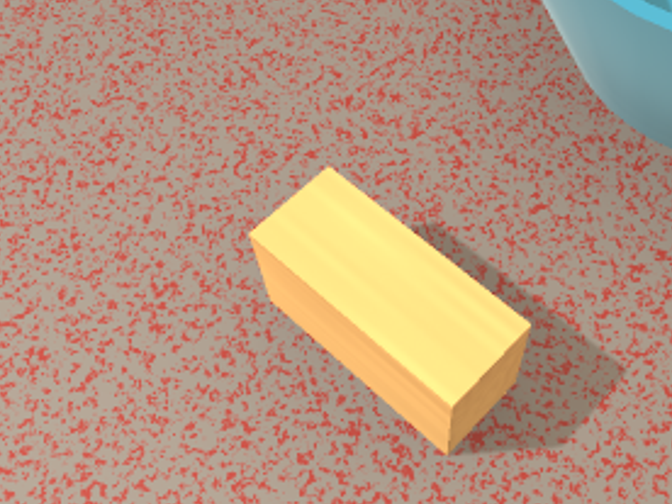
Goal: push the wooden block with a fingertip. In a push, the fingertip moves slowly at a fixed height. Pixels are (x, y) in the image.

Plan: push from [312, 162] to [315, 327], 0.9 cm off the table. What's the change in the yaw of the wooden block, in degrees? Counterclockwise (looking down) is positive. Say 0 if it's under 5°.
28
